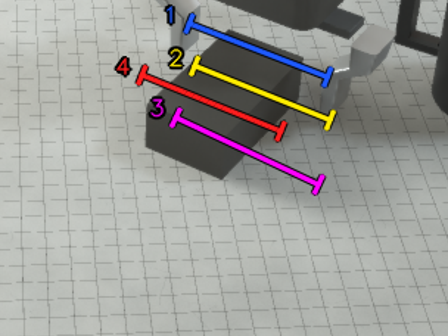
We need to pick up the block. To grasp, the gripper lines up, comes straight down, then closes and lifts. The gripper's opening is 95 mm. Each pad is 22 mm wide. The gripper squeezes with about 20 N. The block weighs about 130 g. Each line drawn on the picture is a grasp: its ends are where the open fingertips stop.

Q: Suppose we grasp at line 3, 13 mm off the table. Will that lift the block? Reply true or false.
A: false
